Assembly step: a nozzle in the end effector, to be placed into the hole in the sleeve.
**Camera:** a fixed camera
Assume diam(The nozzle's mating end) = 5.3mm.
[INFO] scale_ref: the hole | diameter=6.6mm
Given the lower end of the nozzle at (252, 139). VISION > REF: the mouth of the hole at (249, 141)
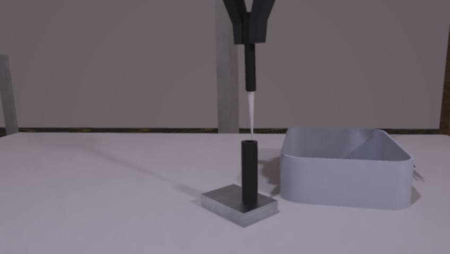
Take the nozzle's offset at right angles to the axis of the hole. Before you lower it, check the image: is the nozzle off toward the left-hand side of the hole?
No

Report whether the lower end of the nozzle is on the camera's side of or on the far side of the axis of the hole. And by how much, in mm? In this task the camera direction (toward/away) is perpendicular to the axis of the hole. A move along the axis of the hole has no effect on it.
Can't tell exactly from this view: somewhere between 4.0 mm to the camera's side and 12.0 mm to the far side. A closer look or another angle would help.

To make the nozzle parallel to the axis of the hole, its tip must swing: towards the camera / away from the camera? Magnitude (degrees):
0°
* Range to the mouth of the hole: 27.8 cm
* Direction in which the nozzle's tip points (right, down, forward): [0.04, 0.98, 0.19]
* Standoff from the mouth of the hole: 1.6 mm
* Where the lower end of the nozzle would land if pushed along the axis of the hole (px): (252, 141)
